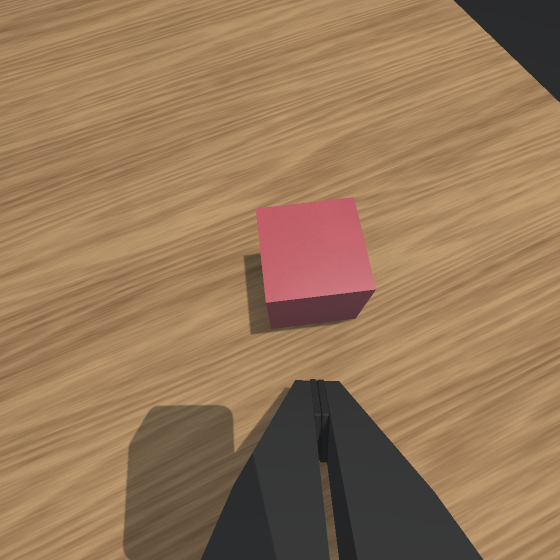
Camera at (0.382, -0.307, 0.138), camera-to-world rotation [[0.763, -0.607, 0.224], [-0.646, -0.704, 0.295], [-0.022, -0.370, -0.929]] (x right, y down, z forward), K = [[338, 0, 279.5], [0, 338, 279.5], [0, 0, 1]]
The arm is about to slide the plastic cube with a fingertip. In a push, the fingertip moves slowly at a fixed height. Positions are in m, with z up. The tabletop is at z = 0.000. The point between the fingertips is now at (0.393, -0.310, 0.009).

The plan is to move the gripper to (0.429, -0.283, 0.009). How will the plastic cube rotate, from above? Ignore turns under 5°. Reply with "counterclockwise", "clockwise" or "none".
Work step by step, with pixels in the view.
The push goes from (316, 400) to (337, 285).
In the view, it goes mostly up.
The center of mass is at (309, 267). Projected to the push's height, it's at (308, 276).
The push's line passes right of the center of mass.
Pushing up, right of the center of mass, turns it counterclockwise.
Answer: counterclockwise

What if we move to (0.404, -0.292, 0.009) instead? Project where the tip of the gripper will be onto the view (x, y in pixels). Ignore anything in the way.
(306, 343)
